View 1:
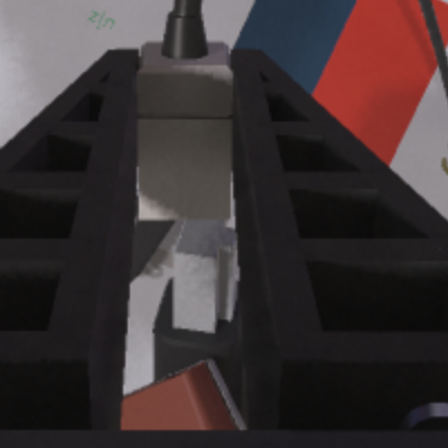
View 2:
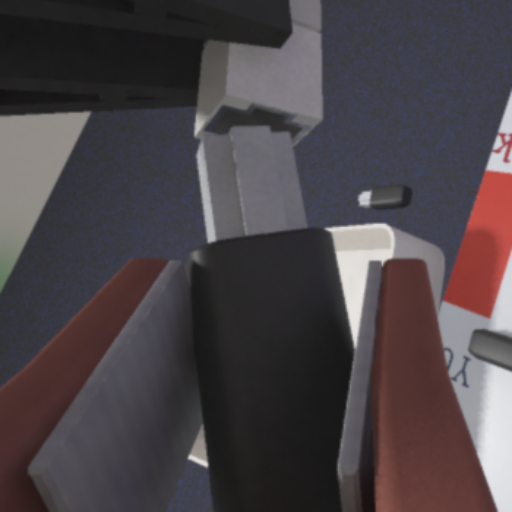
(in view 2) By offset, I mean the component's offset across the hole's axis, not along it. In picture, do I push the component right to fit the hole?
Yes
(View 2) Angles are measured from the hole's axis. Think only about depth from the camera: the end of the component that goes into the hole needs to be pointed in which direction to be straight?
Away from the camera
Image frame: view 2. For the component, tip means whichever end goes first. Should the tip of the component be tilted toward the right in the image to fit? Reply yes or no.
yes
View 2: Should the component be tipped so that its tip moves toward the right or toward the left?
Its tip should move toward the right.
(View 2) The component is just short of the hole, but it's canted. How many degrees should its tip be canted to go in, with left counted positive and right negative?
-10.5°
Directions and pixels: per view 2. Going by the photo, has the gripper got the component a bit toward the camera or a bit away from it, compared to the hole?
A bit toward the camera, 3.5 mm.
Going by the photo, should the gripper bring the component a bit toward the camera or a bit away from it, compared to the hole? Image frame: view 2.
A bit away from the camera, 3.5 mm.
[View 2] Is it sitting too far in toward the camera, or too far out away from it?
Too far in toward the camera
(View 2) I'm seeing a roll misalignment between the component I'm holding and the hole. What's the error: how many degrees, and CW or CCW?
11.2° CCW
